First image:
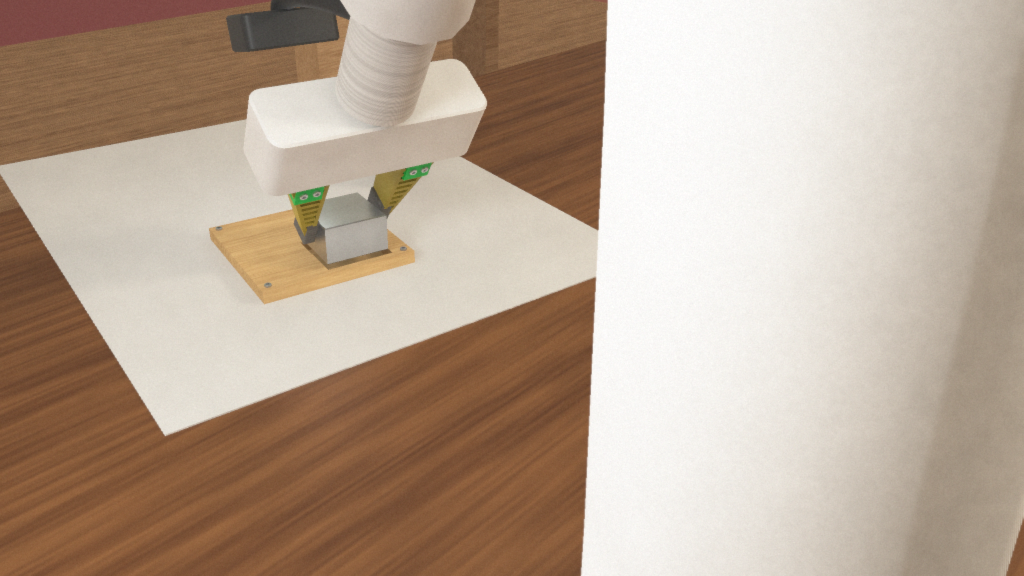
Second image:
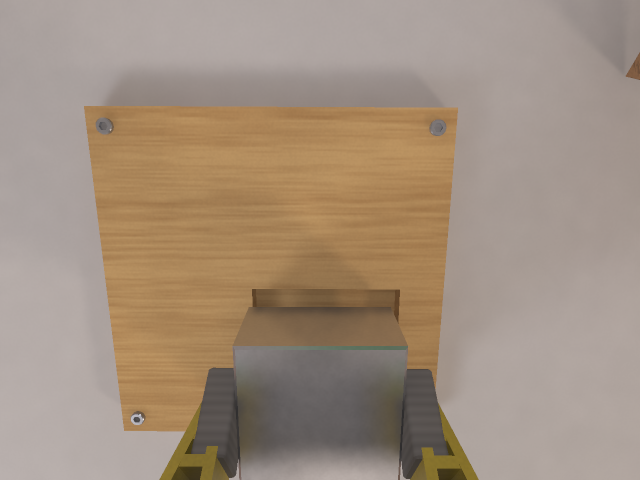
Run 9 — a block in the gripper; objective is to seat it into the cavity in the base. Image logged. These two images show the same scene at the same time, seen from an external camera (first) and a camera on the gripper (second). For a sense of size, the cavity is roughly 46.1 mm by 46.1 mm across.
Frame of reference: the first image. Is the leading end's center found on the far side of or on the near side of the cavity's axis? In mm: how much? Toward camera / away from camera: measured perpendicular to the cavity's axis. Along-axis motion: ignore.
2.9 mm to the near side
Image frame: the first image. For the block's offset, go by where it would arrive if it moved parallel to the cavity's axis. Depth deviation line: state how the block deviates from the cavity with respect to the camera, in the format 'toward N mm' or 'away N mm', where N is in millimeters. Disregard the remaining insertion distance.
toward 2.9 mm
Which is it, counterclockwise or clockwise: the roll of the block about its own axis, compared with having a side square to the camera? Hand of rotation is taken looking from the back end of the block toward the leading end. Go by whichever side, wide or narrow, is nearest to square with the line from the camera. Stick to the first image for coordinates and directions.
Counterclockwise
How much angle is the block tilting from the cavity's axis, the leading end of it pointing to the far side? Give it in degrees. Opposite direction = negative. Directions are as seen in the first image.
0
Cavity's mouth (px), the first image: (346, 247)
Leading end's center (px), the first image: (344, 244)
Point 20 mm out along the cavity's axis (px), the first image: (343, 220)
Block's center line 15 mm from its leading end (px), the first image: (343, 224)
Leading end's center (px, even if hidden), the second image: (319, 369)
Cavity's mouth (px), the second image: (325, 356)
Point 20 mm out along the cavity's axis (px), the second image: (326, 393)
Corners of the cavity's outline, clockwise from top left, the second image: (251, 288), (400, 289), (393, 418), (256, 417)
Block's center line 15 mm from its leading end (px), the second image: (319, 398)
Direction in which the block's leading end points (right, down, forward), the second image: [-0.01, -0.23, 0.97]
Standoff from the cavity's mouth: 3.9 mm
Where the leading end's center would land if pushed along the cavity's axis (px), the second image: (319, 362)
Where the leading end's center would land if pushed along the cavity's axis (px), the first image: (344, 249)
